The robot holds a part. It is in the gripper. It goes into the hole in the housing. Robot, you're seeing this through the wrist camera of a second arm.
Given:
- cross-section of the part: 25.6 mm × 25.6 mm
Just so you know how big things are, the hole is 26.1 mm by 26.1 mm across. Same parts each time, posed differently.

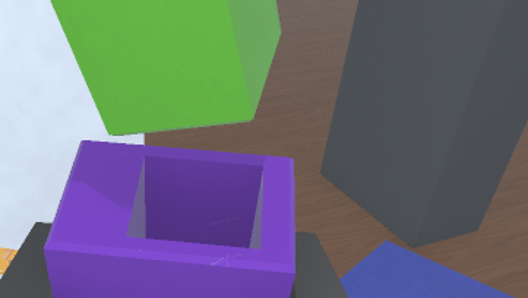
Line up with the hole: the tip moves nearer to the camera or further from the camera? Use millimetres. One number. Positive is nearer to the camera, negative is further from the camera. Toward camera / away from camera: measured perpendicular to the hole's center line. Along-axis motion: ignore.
1.1
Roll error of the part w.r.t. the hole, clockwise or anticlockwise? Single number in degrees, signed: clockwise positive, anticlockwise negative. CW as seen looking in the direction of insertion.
10
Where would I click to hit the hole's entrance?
(198, 199)

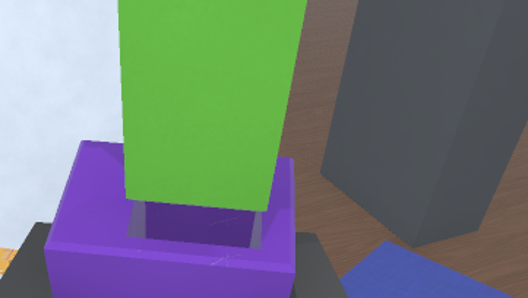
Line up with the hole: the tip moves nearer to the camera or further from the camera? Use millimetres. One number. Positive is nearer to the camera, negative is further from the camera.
0.0
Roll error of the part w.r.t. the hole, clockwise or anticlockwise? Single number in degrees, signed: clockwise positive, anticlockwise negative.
0
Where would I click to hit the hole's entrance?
(198, 199)

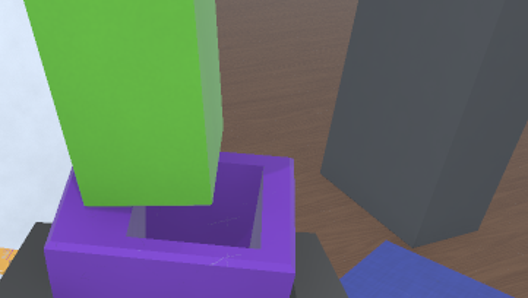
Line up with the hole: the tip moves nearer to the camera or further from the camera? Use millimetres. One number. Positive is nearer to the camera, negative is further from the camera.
6.6
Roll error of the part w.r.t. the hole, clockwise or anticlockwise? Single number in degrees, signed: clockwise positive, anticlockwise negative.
1
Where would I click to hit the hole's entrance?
(198, 199)

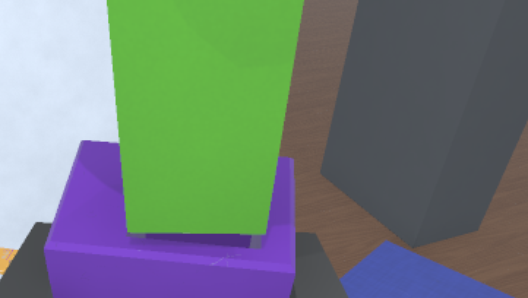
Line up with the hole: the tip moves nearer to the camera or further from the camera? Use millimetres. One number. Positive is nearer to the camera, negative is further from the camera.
-2.0
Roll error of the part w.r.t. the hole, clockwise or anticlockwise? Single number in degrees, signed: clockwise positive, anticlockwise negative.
-5
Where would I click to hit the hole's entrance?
(198, 199)

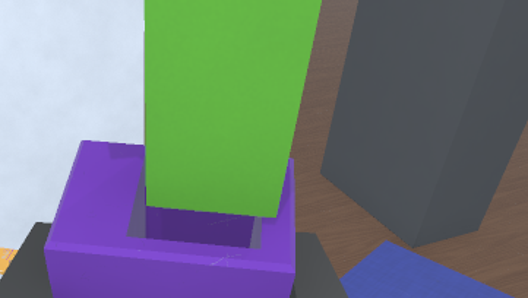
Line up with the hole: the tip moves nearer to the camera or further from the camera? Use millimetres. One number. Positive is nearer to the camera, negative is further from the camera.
6.6
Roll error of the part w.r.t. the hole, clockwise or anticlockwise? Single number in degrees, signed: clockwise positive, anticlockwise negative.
0
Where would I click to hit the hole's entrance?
(198, 199)

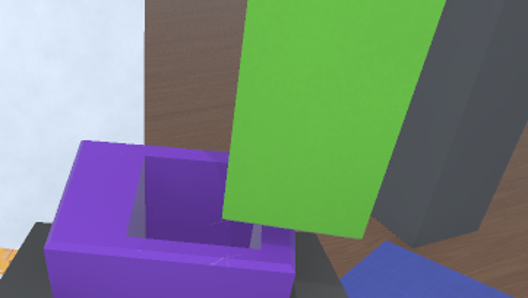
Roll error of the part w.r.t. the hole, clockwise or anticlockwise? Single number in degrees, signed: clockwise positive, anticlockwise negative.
5
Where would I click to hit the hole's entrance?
(198, 199)

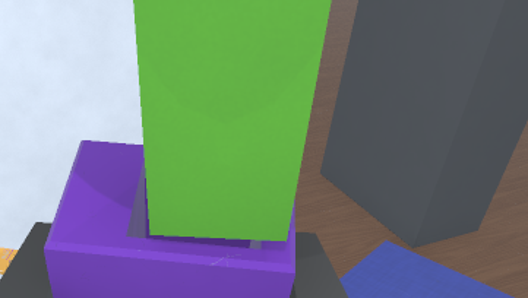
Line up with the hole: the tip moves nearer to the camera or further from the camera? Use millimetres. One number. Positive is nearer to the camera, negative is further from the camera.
-1.2
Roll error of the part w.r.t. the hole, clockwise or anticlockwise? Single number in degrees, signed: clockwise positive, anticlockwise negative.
-1
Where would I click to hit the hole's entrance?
(198, 199)

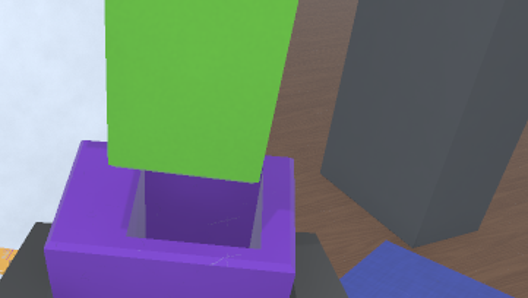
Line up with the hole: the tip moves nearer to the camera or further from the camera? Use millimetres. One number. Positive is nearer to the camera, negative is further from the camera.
-2.1
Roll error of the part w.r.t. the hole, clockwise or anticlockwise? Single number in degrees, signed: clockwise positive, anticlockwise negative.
0
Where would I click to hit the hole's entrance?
(198, 199)
